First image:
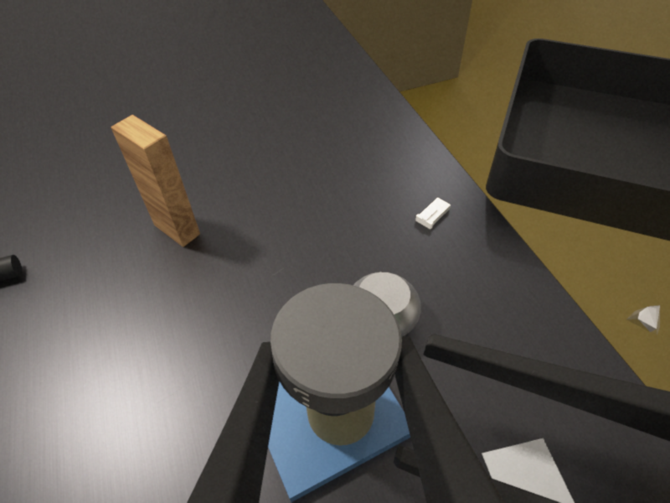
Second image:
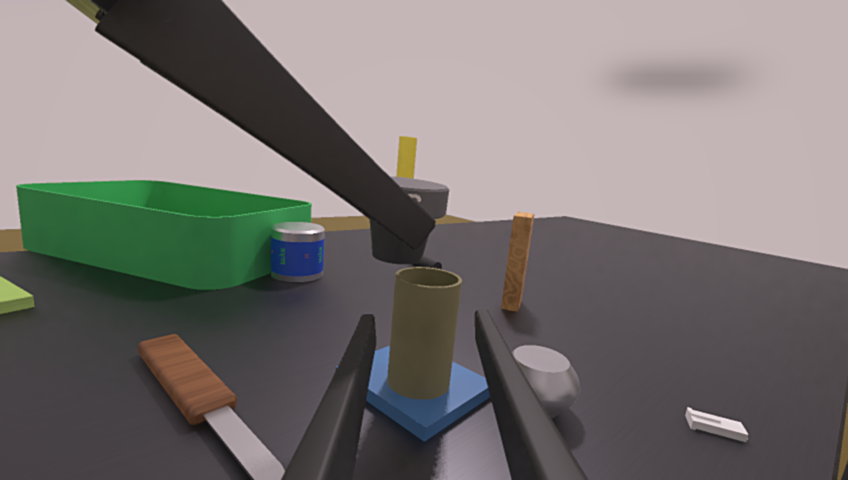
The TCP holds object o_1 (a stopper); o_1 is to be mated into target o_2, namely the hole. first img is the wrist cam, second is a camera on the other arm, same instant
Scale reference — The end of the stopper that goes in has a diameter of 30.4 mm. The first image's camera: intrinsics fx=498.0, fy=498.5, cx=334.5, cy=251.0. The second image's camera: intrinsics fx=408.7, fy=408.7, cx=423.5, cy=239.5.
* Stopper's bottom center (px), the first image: [333, 384]
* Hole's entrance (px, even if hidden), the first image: [339, 356]
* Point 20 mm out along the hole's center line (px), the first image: [338, 332]
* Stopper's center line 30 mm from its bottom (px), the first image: [335, 345]
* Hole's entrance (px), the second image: [428, 276]
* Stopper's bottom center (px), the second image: [397, 256]
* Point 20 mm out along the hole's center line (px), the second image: [432, 238]
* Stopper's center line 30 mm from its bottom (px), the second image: [403, 196]
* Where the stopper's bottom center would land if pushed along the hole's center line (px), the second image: [395, 276]
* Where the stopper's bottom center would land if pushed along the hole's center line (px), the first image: [334, 395]
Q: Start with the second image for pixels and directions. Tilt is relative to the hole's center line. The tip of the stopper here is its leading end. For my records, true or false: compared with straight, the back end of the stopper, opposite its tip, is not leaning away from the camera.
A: True
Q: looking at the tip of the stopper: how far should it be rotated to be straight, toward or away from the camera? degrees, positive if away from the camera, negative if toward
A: -2°
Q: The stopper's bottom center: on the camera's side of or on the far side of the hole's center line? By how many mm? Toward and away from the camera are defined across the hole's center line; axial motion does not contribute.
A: Camera's side, 4.2 mm
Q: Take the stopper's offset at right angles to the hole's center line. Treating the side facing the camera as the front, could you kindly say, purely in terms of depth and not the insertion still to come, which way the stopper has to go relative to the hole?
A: Toward the back
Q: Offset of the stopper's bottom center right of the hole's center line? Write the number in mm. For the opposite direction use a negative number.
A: -16.6
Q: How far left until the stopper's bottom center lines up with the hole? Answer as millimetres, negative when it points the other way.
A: -16.6
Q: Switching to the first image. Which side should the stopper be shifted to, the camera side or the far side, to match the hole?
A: The far side, 17.0 mm.
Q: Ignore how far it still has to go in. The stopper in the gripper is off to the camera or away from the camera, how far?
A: To the camera, 17.0 mm.
